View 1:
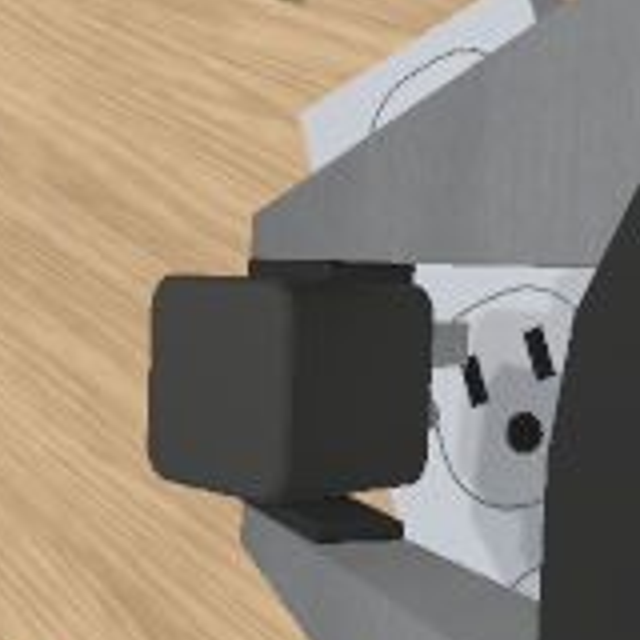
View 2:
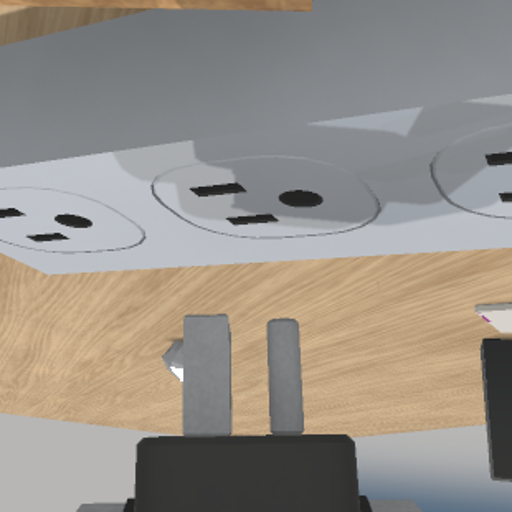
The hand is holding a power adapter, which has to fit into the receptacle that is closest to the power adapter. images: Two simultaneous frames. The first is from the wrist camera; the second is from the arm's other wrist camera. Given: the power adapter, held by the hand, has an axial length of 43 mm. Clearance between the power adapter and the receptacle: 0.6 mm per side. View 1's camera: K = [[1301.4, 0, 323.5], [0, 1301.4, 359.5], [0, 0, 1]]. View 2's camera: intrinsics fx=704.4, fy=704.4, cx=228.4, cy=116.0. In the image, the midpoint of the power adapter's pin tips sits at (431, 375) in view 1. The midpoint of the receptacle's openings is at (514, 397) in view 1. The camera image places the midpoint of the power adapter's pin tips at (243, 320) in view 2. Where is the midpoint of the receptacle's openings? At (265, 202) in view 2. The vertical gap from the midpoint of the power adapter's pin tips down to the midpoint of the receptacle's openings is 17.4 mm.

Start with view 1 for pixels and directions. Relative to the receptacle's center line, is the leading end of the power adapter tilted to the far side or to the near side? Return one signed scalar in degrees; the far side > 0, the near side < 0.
-5
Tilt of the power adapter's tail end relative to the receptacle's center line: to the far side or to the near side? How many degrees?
Far side, 5°
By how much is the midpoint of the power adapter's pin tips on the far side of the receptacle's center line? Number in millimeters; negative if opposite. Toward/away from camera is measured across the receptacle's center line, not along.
+3.9
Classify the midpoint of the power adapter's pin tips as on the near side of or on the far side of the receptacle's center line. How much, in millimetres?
Far side, 3.9 mm
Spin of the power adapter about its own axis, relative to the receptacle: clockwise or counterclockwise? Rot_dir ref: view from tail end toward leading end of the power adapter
Clockwise
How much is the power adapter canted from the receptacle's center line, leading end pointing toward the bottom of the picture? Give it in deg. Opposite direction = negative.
-6
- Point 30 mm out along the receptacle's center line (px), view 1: (400, 387)
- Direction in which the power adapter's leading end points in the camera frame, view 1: [0.71, -0.02, 0.70]
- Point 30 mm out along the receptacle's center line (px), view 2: (251, 409)
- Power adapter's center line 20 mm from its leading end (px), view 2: (246, 470)
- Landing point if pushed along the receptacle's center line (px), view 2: (251, 210)
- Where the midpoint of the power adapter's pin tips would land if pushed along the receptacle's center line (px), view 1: (494, 382)
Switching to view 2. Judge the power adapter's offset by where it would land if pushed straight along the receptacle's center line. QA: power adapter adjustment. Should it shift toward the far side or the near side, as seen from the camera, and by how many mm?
Near side, 4.0 mm
